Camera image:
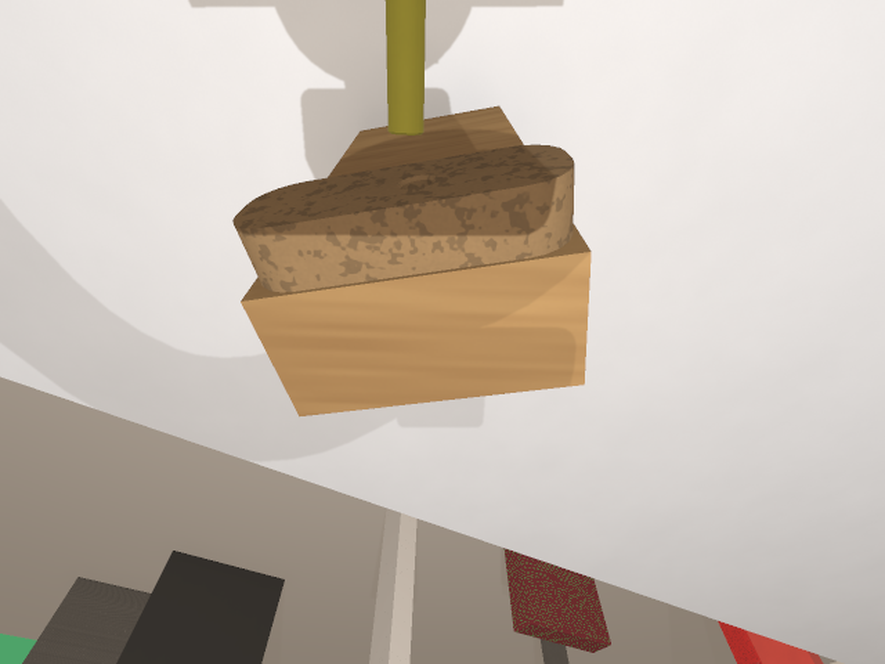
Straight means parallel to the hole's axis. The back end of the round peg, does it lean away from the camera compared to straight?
Yes
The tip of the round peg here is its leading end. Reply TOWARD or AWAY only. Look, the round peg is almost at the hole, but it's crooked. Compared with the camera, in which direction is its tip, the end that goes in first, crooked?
TOWARD
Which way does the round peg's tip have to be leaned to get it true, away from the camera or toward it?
Away
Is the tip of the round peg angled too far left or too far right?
Too far left
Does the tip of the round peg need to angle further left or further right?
Further right
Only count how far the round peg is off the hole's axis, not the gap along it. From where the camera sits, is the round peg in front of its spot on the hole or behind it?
in front
